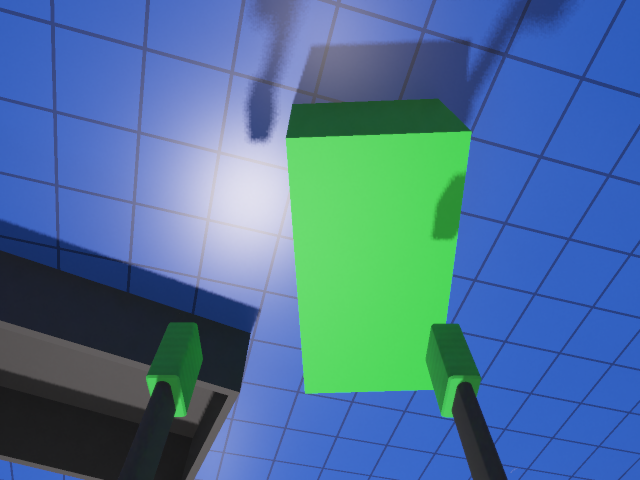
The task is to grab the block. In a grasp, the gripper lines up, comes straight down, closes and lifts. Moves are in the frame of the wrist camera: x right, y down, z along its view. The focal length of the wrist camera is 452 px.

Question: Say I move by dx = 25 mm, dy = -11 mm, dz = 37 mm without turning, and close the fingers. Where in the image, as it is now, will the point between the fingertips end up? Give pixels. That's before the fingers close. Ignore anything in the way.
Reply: (383, 290)

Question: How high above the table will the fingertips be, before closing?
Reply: 47 mm

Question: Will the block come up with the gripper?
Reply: No.
